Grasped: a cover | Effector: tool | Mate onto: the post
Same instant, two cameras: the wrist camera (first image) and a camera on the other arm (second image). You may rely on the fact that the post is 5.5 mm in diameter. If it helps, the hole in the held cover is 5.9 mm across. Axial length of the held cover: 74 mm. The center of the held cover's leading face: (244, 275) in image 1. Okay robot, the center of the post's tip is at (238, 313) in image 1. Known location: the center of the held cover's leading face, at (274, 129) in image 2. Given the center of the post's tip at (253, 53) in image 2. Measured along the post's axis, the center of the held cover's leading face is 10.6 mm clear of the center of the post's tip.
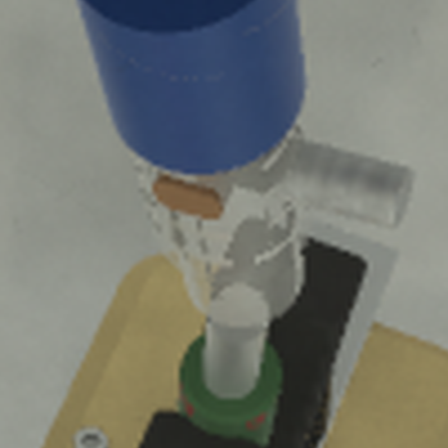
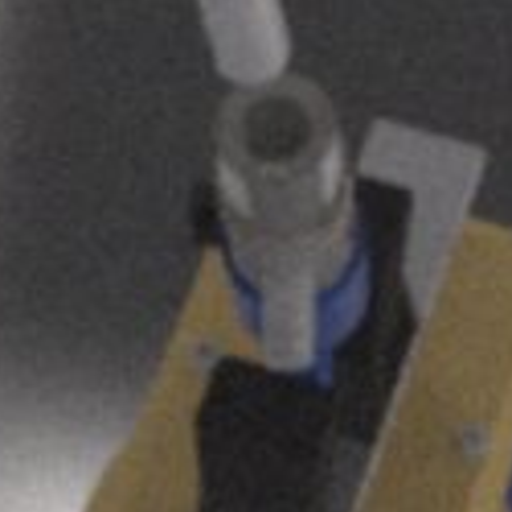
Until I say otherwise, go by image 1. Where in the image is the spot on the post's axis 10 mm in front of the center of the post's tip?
(243, 275)
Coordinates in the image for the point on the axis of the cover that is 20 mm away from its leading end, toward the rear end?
(219, 151)
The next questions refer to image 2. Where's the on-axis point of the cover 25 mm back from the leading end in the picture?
(290, 227)
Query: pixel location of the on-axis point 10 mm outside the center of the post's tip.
(271, 124)
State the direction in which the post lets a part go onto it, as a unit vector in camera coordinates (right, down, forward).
[-0.23, -0.37, -0.90]
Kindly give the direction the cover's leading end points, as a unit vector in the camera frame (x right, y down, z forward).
[-0.16, -0.21, -0.97]
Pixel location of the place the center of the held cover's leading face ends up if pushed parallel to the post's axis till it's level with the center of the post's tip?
(255, 54)
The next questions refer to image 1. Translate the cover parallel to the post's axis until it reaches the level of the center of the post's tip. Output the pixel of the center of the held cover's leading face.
(238, 316)
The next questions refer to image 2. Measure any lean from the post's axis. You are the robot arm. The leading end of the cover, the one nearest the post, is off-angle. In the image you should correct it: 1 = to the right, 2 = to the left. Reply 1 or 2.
2
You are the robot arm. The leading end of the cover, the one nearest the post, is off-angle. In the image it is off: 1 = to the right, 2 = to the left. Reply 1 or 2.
1
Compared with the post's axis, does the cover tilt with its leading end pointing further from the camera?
No
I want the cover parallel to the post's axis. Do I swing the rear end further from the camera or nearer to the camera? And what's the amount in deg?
Nearer, 10.9 degrees
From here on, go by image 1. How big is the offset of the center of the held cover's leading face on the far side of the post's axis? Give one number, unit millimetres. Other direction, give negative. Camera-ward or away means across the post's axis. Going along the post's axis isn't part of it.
-0.2
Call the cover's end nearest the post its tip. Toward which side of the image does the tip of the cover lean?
Right
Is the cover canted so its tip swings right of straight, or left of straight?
Right
